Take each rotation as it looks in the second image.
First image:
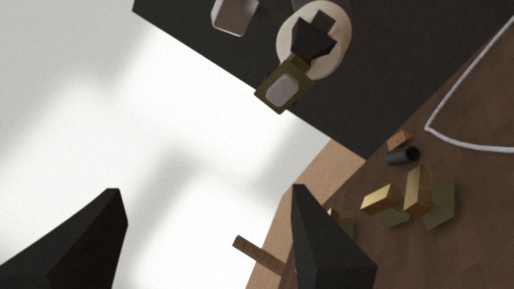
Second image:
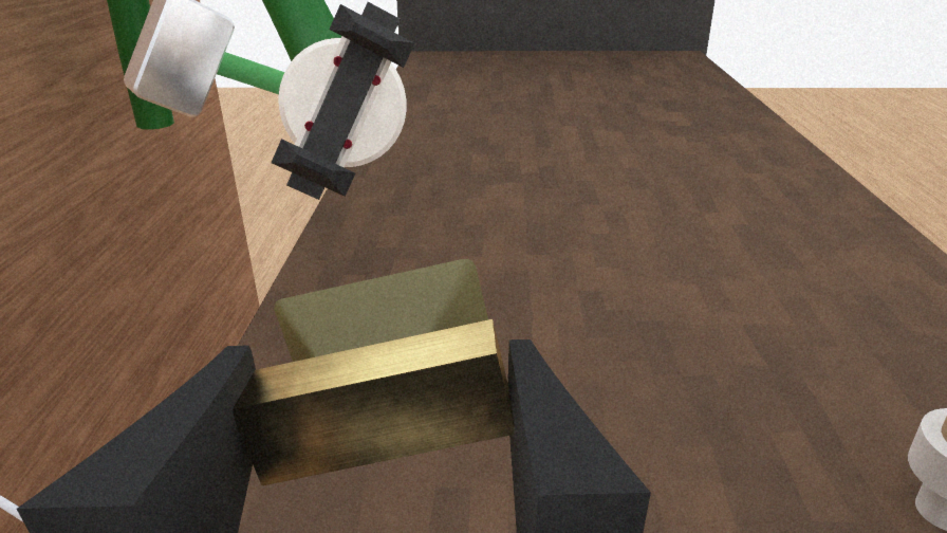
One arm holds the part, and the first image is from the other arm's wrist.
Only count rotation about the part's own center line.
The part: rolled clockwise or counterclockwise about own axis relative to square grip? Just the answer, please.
counterclockwise

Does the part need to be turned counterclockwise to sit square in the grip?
no
